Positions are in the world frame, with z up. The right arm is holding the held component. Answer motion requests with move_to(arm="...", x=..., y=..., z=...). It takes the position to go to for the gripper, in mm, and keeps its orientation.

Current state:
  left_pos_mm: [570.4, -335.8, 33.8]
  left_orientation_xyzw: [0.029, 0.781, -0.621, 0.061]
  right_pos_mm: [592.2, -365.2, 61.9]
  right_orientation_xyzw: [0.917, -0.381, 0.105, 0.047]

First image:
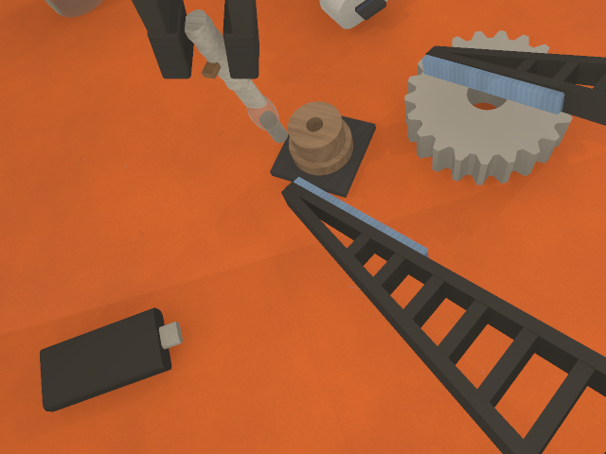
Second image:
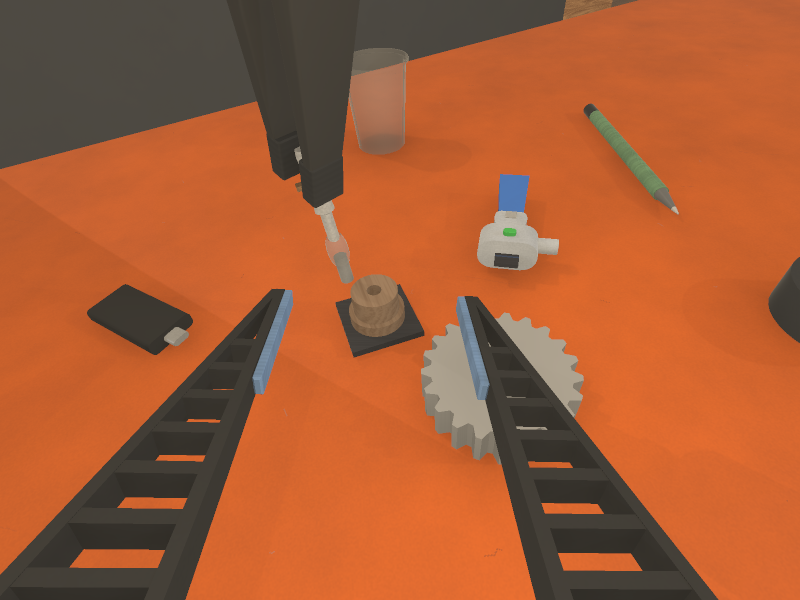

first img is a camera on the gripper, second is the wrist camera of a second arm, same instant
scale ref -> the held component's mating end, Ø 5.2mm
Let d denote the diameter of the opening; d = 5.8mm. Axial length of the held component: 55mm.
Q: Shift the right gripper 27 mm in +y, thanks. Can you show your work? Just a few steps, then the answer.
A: Now at [592.2, -365.2, 61.9]
Move by [0.0, 27.0, 0.0]
x: 592.2 + 0.0 = 592.2
y: -365.2 + 27.0 = -338.2
z: 61.9 + 0.0 = 61.9
So: move_to(arm="right", x=592.2, y=-338.2, z=61.9)
